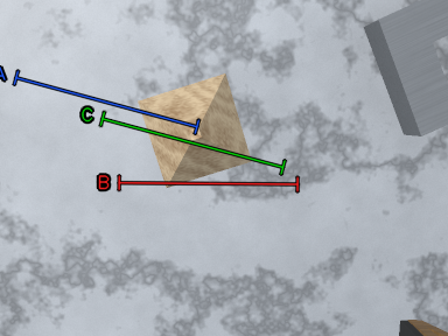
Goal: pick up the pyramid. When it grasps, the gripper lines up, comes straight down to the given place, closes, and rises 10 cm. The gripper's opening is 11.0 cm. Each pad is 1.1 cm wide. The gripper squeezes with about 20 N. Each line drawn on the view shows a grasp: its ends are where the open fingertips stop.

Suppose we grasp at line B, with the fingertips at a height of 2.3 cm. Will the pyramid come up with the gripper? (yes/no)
no
